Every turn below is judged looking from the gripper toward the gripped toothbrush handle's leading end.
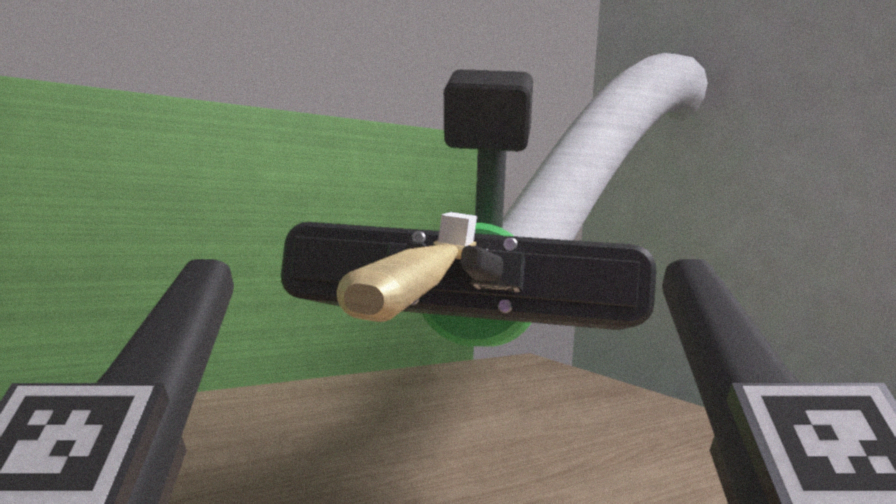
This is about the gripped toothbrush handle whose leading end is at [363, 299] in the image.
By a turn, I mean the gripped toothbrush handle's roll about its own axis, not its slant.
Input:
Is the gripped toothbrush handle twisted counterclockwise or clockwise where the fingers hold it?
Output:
Counterclockwise
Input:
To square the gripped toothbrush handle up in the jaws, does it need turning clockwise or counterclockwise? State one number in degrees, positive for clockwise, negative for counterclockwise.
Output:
5
